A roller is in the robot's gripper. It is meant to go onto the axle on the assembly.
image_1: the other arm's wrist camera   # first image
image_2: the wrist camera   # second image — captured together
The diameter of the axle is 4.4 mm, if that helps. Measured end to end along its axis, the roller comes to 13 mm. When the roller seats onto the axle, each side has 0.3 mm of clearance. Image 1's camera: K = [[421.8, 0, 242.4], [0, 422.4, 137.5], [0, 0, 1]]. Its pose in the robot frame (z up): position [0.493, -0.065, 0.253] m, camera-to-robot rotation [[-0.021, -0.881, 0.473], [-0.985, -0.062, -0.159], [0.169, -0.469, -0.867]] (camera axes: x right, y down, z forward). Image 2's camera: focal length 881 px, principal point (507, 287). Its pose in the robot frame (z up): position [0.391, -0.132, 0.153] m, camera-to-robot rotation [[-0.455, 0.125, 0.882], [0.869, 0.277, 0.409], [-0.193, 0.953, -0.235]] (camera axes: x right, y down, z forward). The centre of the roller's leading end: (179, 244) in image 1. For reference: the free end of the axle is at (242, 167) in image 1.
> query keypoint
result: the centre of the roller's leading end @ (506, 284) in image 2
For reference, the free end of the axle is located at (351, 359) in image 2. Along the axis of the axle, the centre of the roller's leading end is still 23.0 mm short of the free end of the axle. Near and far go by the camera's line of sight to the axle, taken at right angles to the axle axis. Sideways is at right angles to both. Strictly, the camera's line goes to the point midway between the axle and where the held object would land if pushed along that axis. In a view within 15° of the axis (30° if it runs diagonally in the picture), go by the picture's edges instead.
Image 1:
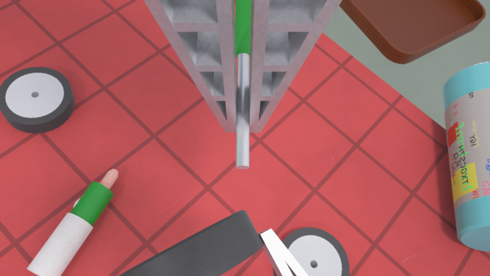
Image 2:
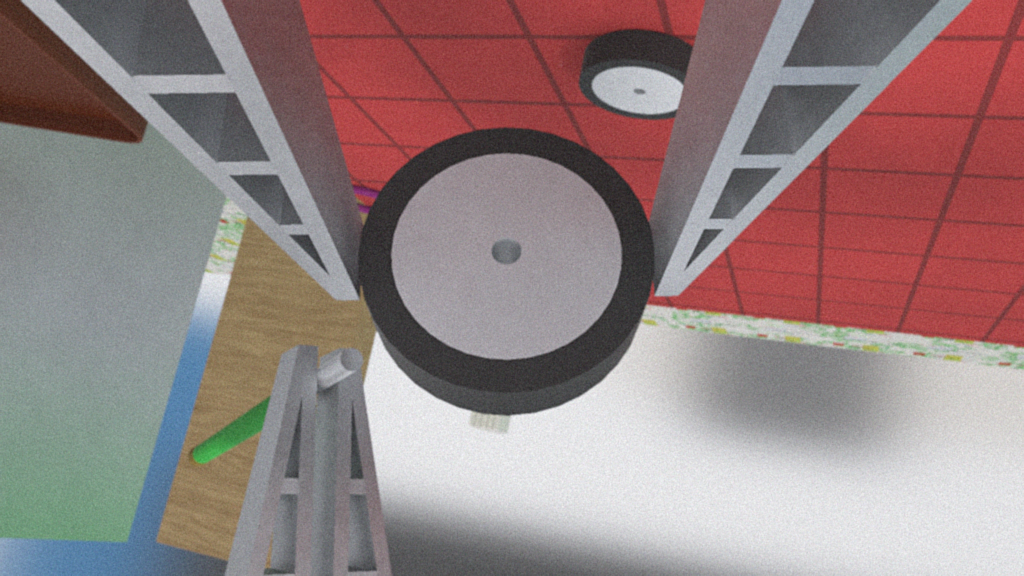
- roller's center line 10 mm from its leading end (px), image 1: (193, 272)
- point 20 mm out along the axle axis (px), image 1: (241, 231)
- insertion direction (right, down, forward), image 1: [0.01, -0.95, 0.33]
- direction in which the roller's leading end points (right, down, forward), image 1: [-0.47, -0.87, 0.17]
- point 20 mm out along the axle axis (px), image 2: (392, 334)
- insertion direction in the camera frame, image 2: [-0.48, 0.28, 0.83]
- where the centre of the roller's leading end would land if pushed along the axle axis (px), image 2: (451, 317)
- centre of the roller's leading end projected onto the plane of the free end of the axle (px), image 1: (182, 174)

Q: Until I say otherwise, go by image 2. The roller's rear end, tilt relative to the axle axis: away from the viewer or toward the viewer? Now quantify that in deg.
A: toward, 21°

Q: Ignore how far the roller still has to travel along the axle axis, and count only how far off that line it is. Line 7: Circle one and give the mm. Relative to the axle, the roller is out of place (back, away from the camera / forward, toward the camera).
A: Back, away from the camera, 22.5 mm

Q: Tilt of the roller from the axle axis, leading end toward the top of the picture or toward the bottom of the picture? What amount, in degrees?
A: down, 22°

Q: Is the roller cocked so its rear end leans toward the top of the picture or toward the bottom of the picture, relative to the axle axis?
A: up

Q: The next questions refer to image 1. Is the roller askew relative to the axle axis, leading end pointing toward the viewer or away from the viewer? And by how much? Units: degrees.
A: toward, 6°

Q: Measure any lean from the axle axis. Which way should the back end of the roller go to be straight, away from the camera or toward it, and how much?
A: Toward the camera, 6 degrees.

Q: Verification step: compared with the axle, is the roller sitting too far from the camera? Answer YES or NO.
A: YES

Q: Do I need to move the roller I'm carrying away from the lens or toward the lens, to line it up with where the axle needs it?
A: I need to move it toward the lens.
